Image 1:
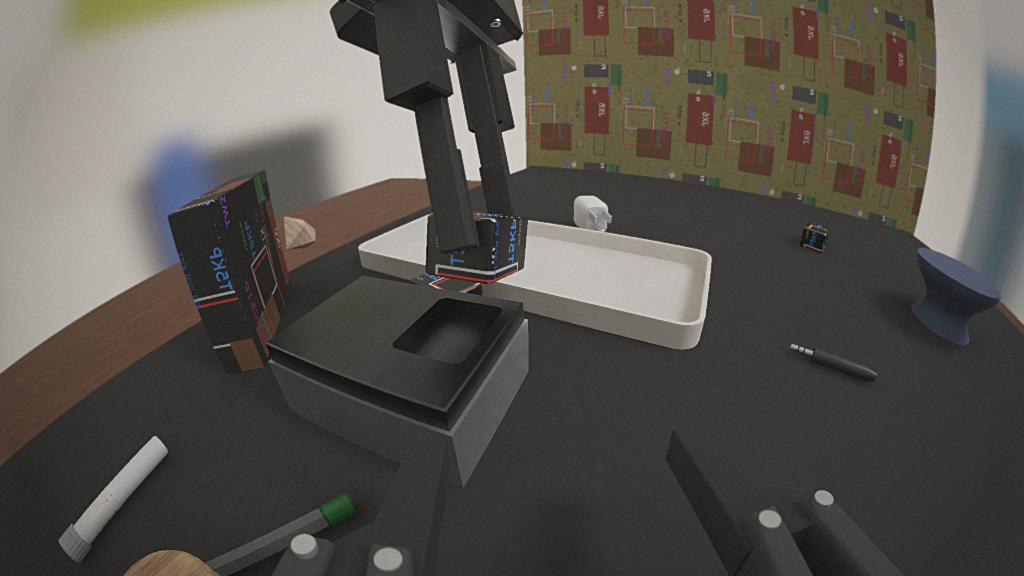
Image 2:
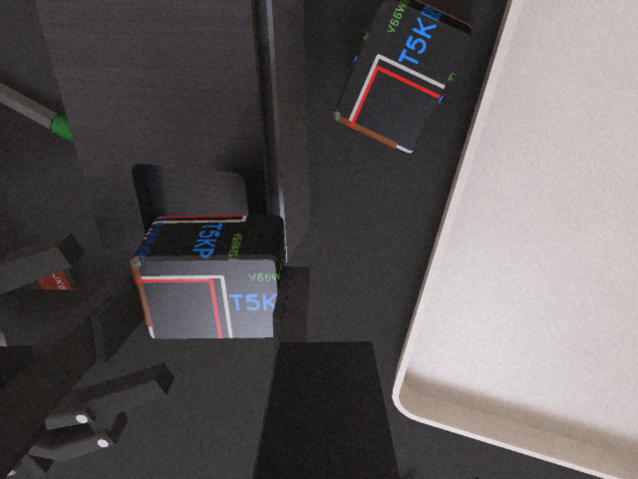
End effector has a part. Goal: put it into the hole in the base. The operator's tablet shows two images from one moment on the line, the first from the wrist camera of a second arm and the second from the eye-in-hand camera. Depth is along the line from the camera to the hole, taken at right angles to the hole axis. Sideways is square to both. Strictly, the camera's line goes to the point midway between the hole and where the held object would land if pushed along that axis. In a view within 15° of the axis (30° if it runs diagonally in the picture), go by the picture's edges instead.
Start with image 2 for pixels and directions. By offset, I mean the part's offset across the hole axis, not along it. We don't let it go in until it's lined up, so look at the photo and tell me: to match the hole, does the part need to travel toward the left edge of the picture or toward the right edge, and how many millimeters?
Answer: Toward the left edge, 15 mm

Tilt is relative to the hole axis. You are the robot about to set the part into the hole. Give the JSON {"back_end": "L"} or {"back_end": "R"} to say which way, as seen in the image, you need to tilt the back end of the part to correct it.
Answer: {"back_end": "L"}

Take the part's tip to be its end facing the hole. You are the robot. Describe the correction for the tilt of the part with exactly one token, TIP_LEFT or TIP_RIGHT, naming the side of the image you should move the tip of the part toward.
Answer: TIP_RIGHT
